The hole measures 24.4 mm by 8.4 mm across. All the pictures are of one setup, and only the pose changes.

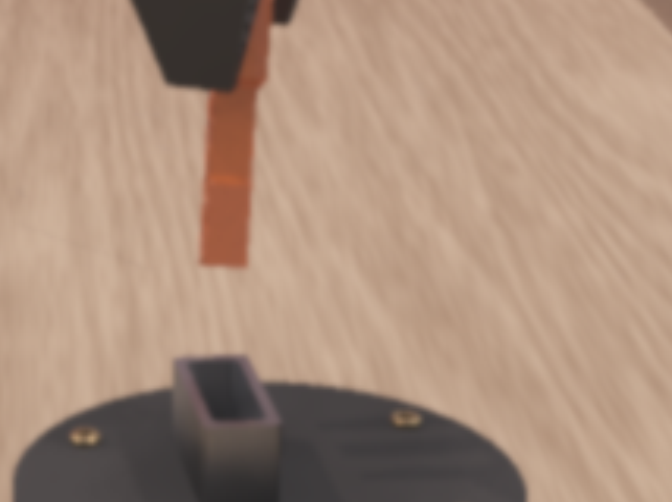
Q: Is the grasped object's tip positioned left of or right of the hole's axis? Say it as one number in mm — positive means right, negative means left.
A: -0.9

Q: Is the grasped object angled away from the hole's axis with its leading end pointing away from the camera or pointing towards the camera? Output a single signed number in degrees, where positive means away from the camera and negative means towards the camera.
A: -20

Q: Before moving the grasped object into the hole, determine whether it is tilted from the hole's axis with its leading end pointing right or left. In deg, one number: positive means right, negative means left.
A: -2

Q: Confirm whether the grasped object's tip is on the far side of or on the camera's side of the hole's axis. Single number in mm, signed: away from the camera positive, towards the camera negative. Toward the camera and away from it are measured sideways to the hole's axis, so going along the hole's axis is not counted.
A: 14.1

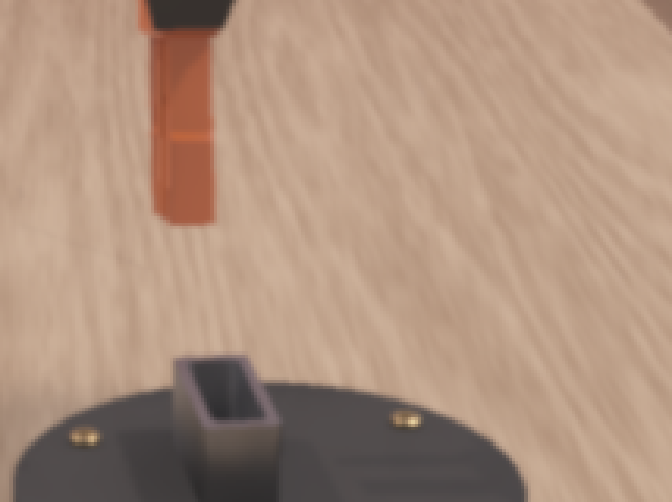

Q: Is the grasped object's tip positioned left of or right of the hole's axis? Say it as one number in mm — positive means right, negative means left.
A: -7.0

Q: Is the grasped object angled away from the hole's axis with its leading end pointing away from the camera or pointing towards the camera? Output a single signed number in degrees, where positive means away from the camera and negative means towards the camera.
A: -14

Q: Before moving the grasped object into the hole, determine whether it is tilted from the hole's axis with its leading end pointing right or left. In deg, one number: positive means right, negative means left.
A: 2

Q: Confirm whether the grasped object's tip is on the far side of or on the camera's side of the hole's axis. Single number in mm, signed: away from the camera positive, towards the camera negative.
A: 3.6

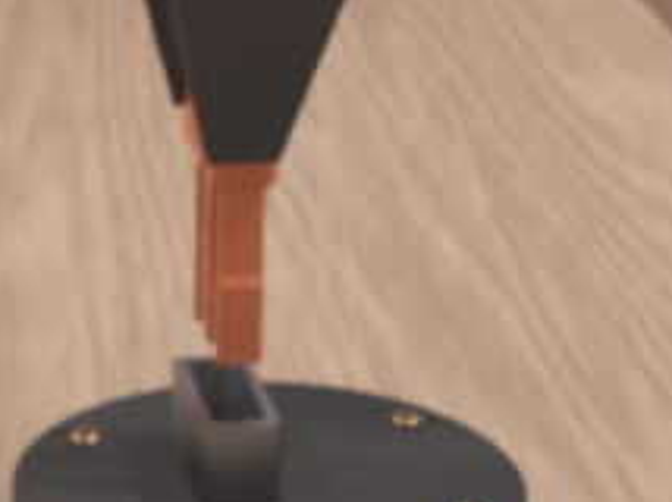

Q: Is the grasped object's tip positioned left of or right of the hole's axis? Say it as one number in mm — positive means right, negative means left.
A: 0.0

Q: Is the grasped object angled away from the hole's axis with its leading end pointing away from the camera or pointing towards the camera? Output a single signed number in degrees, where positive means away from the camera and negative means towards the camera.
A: 0

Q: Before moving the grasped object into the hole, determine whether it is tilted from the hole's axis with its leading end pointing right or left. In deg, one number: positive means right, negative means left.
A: 0

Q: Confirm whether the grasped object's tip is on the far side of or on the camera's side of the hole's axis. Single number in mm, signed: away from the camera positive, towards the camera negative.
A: 0.0

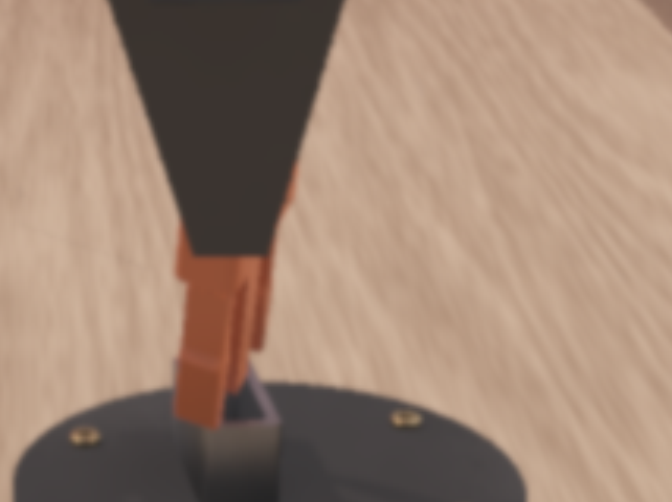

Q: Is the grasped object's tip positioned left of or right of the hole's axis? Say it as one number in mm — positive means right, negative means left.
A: -0.9

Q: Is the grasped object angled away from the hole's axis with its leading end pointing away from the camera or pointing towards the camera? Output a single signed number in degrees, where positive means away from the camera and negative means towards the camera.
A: 21

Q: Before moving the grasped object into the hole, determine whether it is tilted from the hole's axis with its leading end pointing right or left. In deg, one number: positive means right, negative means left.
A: -4

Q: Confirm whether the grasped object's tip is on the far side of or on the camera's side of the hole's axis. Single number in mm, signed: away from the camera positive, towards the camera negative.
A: -6.3

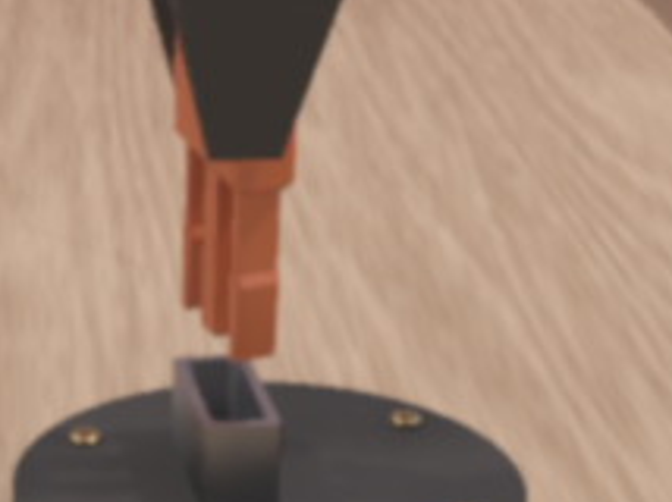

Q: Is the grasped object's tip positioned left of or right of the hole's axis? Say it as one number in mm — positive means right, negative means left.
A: 0.1

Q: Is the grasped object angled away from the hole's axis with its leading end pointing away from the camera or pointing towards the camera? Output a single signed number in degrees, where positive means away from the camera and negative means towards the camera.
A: 5

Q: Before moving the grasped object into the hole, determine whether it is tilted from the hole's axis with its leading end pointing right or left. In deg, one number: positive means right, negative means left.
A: -1

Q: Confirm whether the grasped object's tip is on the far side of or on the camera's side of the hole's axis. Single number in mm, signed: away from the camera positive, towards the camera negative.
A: -0.6

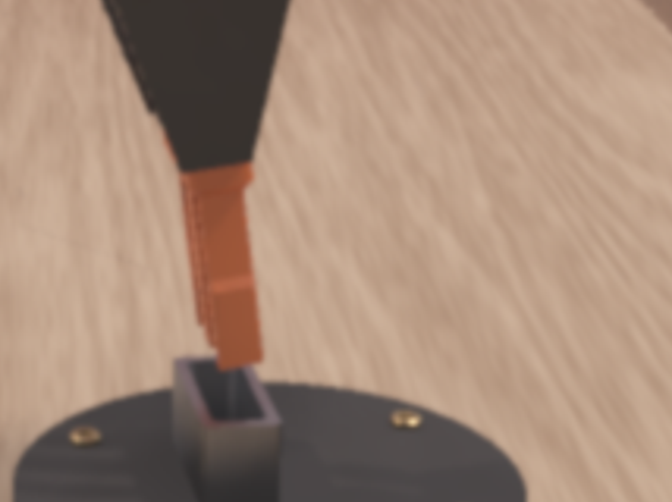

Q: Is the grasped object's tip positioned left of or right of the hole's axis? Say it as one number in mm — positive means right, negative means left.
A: 0.5

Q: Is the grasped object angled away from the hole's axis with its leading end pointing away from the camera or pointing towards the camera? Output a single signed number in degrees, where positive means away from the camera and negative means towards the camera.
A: 1

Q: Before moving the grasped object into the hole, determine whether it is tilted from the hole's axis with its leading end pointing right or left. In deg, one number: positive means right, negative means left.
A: 8

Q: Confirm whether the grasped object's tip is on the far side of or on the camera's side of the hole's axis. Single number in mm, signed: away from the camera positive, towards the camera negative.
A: -2.3

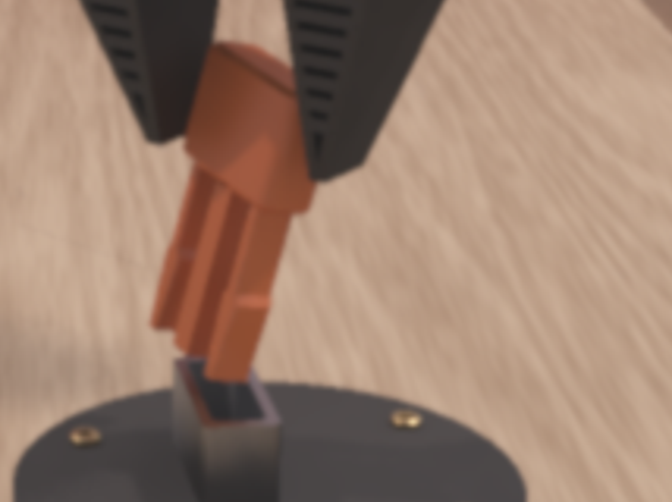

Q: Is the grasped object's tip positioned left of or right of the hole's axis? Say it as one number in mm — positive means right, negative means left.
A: -4.5

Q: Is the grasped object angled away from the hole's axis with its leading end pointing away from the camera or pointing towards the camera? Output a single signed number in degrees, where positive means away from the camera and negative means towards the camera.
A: -3

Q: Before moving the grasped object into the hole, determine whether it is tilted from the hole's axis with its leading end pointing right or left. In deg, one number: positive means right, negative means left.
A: -14

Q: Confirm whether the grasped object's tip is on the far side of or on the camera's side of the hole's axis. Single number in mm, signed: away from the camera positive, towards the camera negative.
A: 6.7

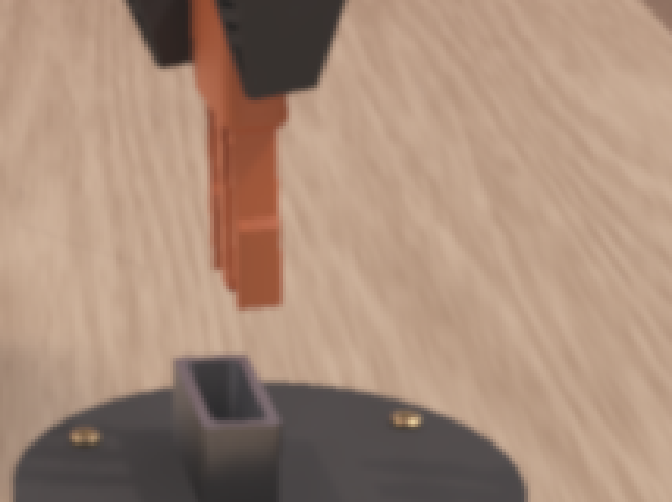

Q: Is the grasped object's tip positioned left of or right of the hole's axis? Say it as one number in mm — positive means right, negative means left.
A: 2.9

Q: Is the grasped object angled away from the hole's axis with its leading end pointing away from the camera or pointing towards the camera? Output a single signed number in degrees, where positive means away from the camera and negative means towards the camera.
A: -1

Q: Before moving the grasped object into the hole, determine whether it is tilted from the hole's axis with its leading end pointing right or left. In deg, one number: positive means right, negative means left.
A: 3

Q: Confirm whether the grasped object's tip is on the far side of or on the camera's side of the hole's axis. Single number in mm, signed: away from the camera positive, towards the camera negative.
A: 1.1
